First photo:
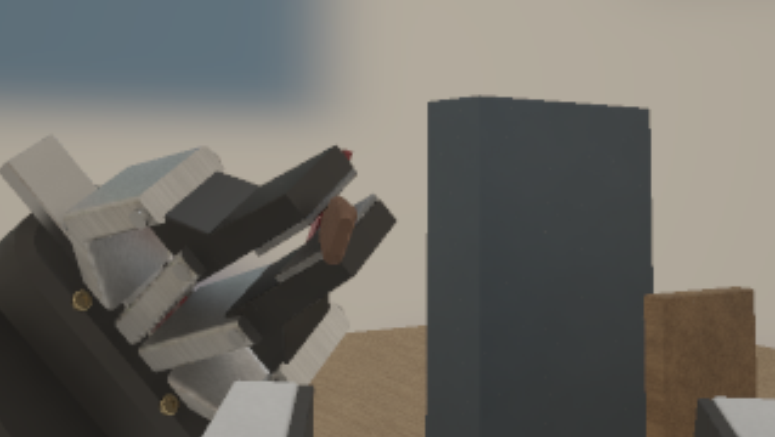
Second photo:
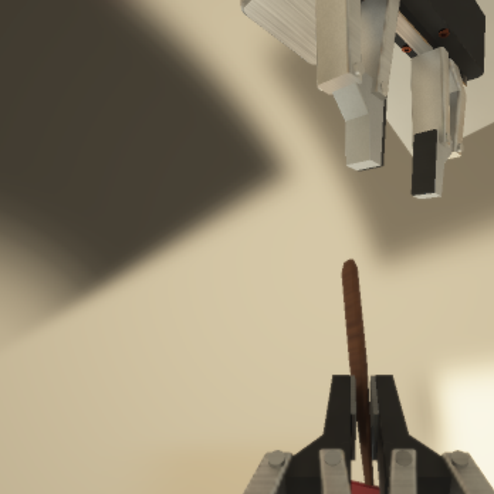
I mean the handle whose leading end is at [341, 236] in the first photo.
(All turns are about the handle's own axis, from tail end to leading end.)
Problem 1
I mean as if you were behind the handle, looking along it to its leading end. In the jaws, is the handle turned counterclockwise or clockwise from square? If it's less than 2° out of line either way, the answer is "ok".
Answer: clockwise

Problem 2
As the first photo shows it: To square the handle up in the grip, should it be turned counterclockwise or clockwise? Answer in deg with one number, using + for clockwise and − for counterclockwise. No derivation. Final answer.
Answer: +32

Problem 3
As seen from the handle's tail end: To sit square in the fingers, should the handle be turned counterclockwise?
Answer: yes

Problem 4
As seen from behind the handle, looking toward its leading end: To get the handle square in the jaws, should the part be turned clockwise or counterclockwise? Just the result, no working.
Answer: counterclockwise
